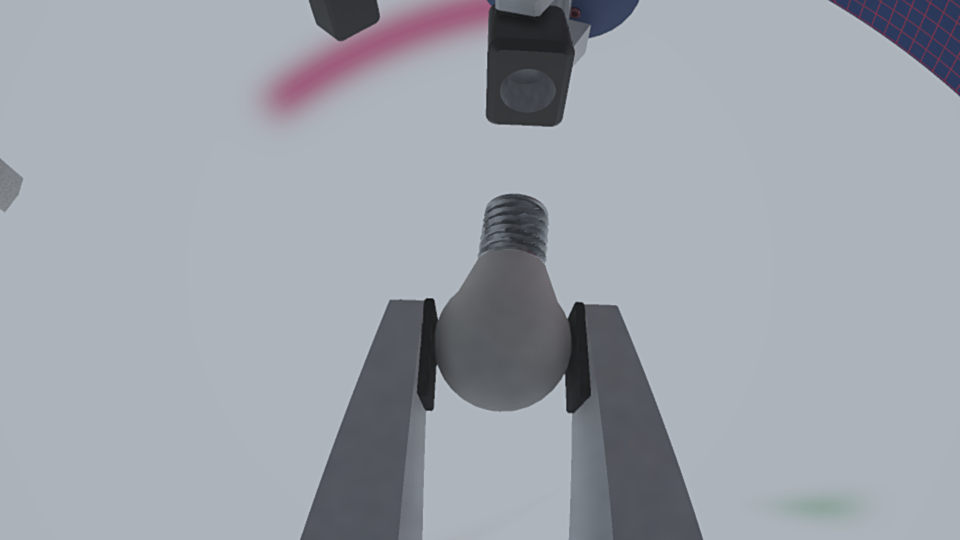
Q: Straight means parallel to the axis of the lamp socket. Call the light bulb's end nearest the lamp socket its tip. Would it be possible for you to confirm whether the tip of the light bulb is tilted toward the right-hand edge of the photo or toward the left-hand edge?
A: It is tilted toward the right-hand edge.

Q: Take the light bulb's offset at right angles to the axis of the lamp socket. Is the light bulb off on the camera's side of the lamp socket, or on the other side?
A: the other side

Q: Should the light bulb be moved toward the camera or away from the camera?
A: toward the camera

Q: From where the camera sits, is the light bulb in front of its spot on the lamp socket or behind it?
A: behind

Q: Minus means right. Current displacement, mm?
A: 4.2 mm
